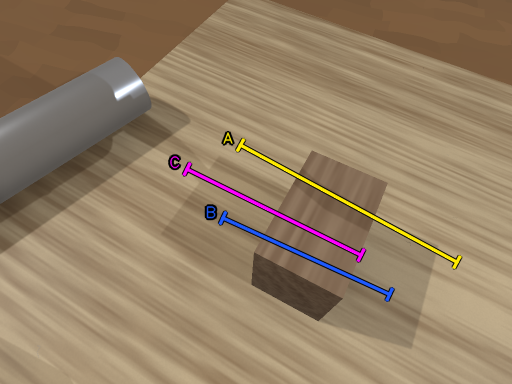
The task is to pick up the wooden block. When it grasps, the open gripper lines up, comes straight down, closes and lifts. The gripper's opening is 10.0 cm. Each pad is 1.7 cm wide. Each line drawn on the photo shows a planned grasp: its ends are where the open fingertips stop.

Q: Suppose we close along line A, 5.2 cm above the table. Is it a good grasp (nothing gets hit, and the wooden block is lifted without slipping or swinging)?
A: No.

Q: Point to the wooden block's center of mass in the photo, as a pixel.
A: (315, 237)
